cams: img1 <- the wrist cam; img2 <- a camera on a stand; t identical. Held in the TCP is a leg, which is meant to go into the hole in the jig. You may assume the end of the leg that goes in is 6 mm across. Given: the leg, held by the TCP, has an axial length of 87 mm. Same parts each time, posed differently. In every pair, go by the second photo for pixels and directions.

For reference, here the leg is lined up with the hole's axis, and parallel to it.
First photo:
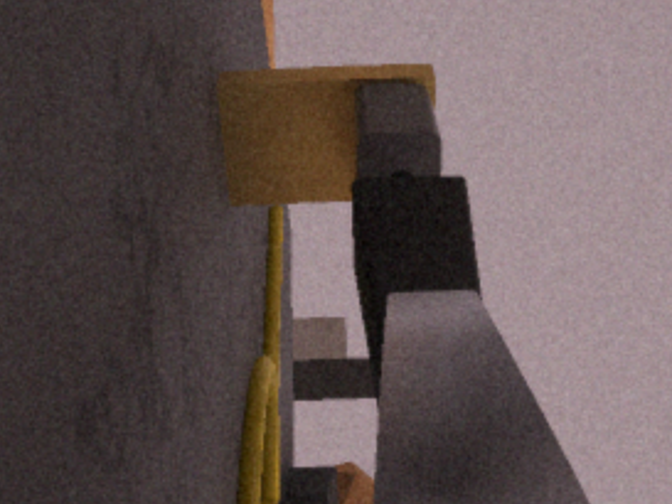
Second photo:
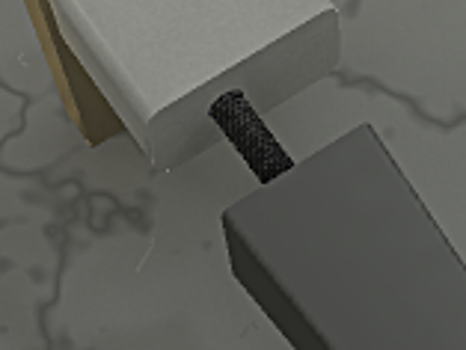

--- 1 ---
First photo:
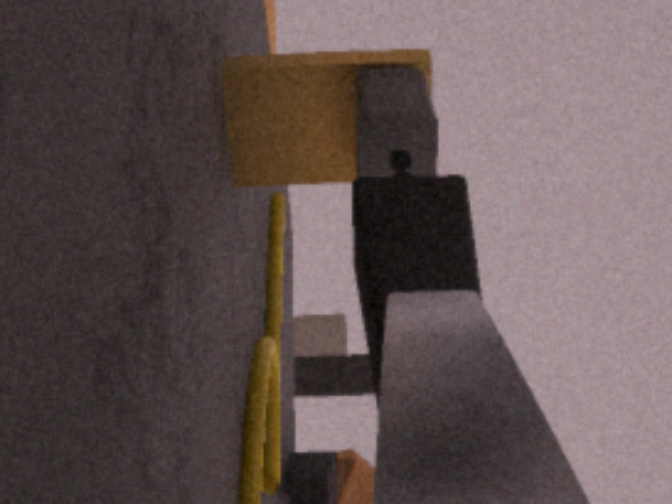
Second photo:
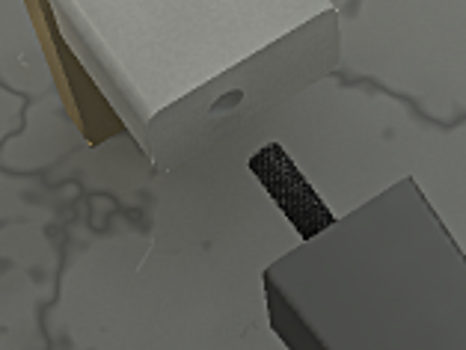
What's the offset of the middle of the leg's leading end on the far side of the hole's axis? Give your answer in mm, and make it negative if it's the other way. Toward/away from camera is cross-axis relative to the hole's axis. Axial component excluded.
0.2
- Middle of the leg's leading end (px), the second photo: (263, 154)
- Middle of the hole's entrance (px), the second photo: (225, 103)
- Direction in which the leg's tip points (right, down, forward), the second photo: [-0.57, -0.75, 0.34]
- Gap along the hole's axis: 10.6 mm

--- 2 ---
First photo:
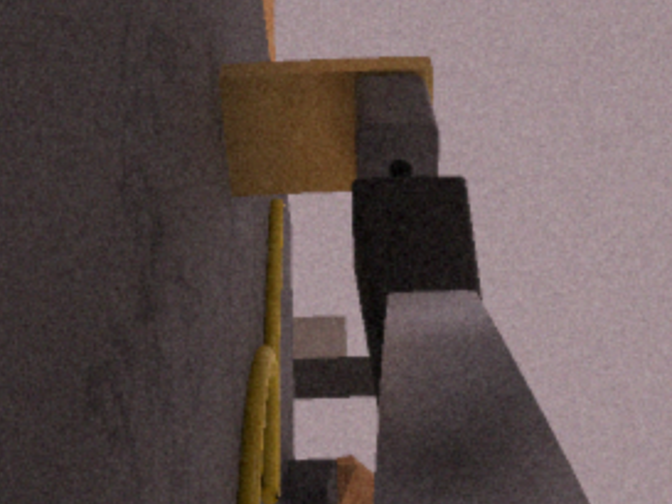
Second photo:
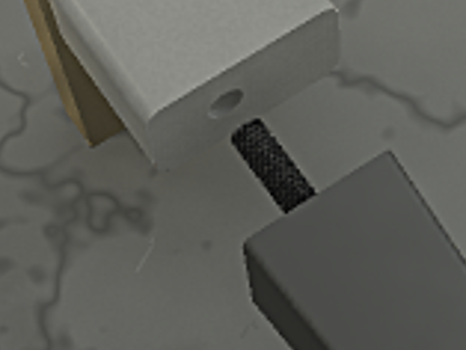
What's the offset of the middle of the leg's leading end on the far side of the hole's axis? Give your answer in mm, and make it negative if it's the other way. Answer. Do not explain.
0.0
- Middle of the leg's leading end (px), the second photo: (245, 130)
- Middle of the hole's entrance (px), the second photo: (225, 103)
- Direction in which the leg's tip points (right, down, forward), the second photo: [-0.57, -0.75, 0.34]
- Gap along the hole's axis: 5.6 mm
